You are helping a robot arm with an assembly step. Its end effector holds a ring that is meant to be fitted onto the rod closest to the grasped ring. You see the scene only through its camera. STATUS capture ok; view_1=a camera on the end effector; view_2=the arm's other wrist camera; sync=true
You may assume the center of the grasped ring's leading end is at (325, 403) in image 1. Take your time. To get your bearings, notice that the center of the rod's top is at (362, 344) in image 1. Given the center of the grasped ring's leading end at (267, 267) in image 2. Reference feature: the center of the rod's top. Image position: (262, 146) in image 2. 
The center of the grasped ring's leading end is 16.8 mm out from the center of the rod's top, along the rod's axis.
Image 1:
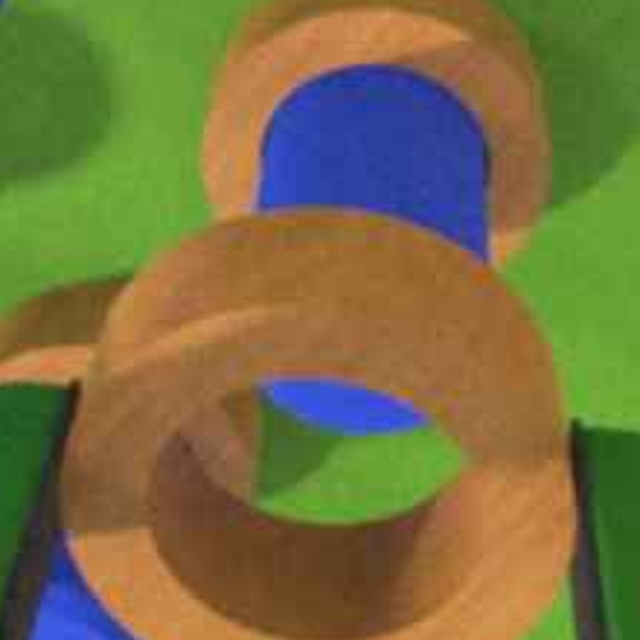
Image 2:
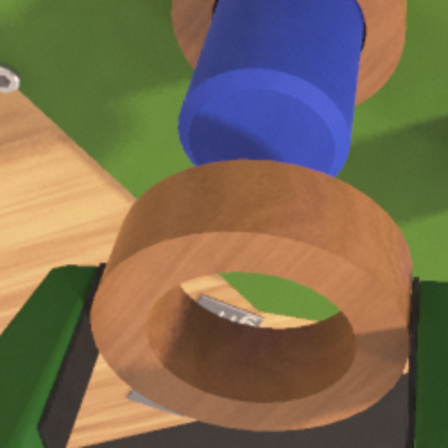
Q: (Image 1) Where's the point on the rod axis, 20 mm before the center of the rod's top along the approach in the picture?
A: (351, 500)
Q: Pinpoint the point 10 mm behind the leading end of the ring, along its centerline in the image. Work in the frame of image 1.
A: (317, 491)
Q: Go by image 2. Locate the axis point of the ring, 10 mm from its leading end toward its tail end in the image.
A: (255, 325)
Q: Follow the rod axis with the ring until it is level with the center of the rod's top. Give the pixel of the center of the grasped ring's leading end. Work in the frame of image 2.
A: (283, 183)
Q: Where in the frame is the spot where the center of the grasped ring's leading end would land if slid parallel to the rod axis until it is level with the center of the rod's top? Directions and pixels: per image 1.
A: (336, 280)
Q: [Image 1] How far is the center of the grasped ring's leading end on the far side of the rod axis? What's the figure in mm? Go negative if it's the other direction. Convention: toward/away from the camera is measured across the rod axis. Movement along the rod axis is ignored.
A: -7.2
